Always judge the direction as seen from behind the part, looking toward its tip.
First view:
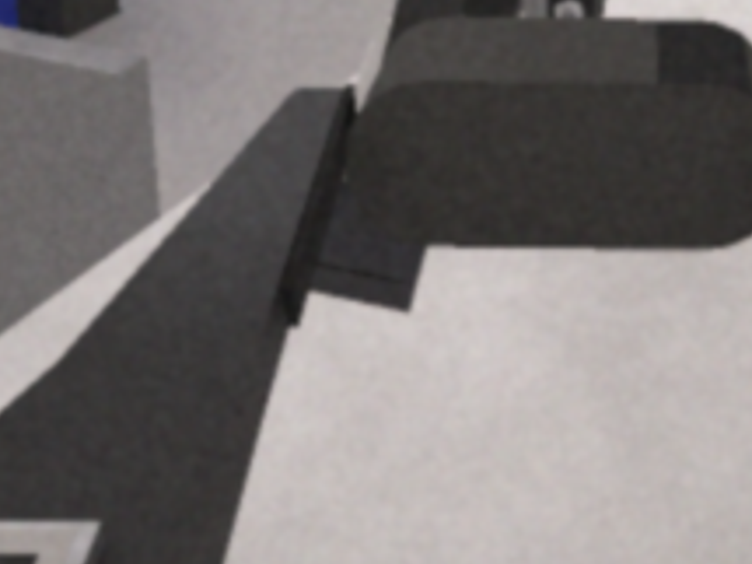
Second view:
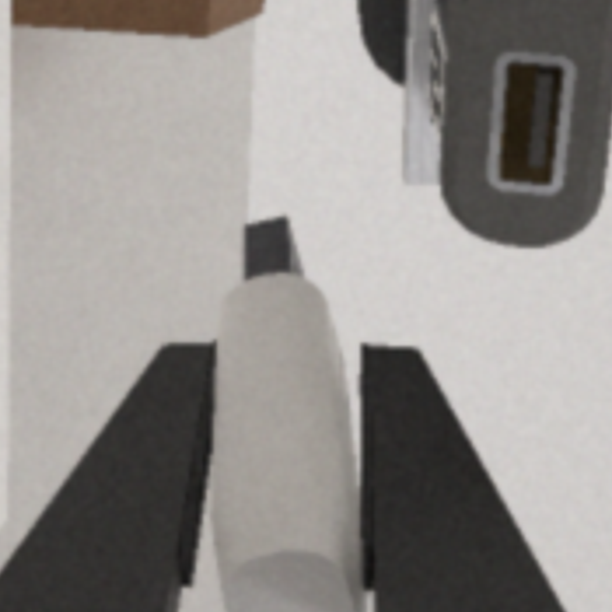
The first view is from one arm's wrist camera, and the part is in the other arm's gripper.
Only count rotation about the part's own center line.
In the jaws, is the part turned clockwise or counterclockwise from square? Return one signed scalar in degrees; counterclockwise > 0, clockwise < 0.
13
